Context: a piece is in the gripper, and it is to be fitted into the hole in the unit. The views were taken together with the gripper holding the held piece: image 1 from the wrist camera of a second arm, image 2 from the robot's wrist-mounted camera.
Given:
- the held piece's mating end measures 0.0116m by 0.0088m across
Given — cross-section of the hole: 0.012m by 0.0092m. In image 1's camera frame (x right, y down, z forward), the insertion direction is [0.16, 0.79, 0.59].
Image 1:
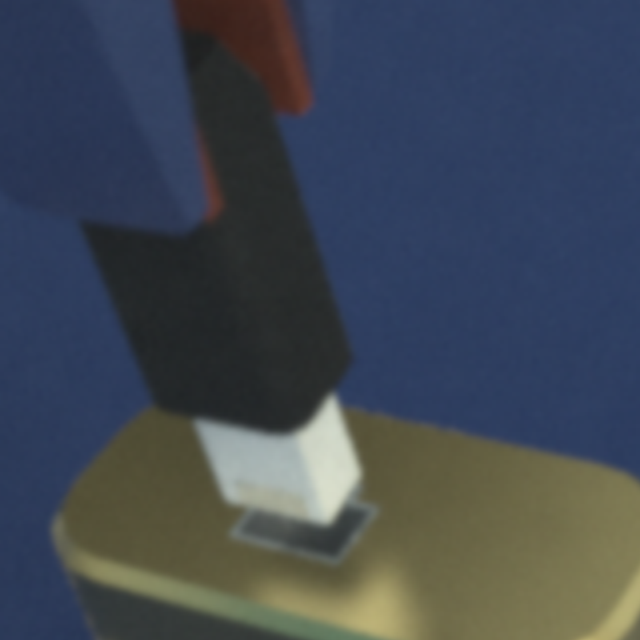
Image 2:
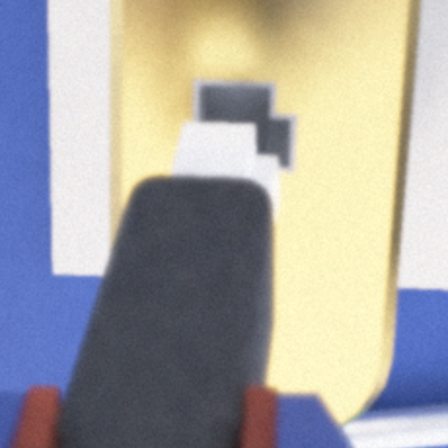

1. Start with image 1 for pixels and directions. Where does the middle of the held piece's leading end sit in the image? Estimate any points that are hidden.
(294, 489)
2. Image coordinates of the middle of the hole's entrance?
(304, 522)
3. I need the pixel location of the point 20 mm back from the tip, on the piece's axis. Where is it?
(240, 342)
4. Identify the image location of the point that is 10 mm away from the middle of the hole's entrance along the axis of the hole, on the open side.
(279, 448)
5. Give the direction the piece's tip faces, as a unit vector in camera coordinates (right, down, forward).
[0.16, 0.75, 0.65]
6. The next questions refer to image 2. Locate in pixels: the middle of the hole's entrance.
(233, 141)
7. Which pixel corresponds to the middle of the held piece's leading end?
(221, 176)
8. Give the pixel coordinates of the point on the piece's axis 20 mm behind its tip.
(196, 291)
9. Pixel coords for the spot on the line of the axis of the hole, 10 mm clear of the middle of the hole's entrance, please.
(229, 188)
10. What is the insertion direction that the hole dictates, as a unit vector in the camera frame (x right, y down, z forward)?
[0.00, -0.40, 0.92]
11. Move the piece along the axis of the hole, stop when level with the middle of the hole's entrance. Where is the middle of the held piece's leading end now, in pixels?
(223, 150)
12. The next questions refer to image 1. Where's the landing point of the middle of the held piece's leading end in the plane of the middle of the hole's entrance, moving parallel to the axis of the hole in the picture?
(308, 531)
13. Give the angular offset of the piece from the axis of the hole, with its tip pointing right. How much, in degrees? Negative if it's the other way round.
1
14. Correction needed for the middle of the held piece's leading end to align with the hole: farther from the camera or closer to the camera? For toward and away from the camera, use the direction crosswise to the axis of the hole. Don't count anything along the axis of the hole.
farther
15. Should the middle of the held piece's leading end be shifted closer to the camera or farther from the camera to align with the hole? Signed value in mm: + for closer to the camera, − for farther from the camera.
-1.4
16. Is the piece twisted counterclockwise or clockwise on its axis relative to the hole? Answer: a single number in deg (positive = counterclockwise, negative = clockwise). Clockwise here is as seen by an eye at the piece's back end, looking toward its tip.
3
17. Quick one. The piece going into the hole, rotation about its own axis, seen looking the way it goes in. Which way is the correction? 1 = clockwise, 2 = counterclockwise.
1
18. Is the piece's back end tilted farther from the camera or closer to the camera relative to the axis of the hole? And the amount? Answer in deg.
4 deg closer
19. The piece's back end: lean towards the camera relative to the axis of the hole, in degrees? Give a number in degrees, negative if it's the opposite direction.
4
